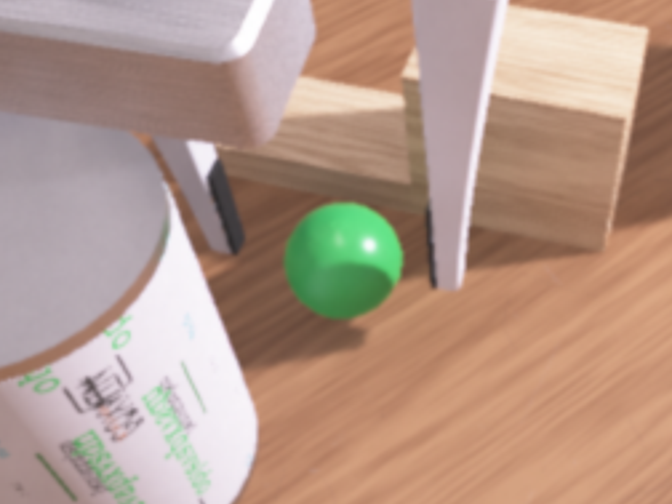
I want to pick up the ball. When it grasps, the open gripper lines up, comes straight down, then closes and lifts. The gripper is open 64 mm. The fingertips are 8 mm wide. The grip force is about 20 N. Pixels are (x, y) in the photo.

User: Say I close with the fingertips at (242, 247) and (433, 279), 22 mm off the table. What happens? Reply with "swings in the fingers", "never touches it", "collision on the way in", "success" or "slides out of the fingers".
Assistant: success
